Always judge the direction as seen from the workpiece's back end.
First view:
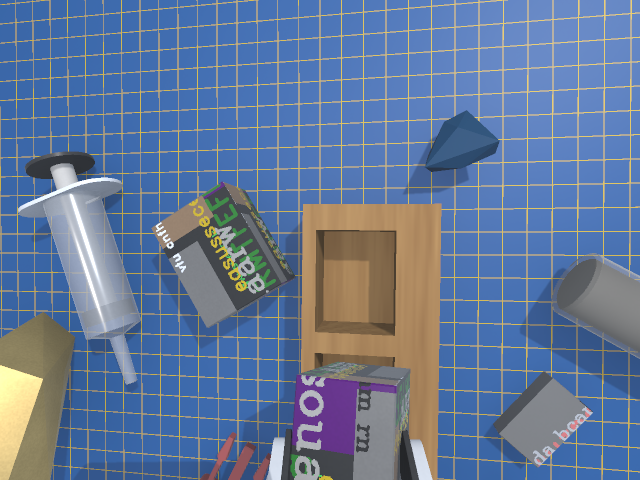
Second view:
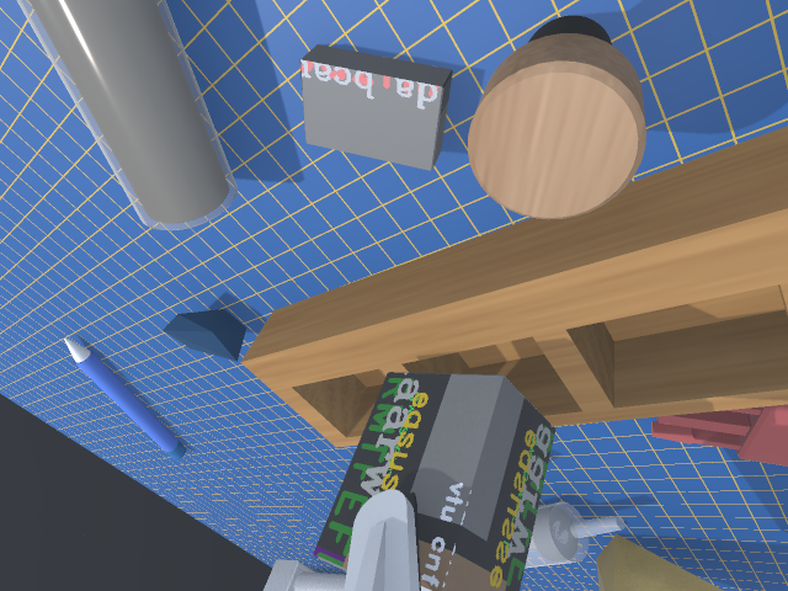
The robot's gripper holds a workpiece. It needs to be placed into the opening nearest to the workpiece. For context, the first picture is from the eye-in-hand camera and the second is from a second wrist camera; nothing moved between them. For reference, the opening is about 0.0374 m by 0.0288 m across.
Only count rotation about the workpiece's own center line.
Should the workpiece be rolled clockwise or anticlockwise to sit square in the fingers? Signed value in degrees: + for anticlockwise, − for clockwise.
3.4
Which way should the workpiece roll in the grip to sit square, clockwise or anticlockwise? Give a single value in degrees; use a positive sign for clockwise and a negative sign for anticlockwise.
-3.4
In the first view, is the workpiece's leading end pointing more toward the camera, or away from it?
Away
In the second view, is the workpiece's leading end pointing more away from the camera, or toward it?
Away
